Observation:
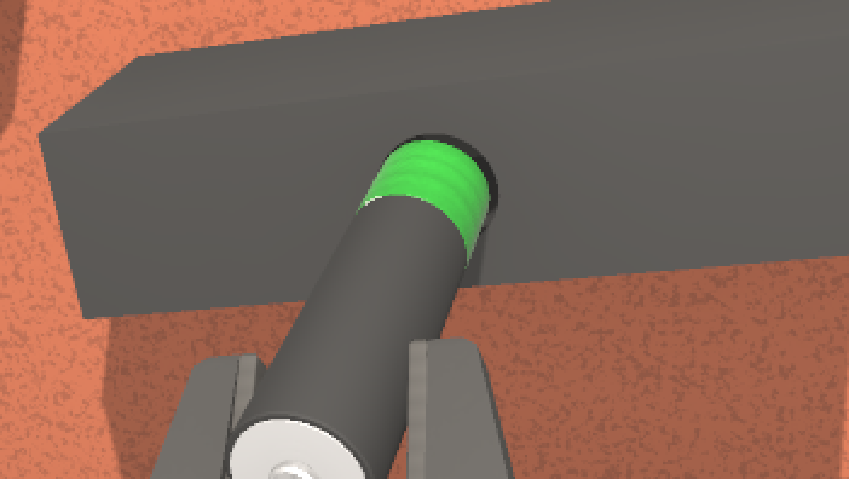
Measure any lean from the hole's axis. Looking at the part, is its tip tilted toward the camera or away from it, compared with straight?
toward

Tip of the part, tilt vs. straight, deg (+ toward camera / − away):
9°

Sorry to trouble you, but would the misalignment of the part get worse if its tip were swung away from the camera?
No

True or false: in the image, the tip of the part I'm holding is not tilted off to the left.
True

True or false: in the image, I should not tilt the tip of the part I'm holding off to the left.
False

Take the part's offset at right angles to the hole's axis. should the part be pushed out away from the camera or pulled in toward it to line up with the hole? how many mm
pushed out away from the camera, 1 mm

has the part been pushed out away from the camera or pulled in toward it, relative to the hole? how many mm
pulled in toward the camera, 1 mm

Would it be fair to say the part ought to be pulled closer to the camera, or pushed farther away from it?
pushed
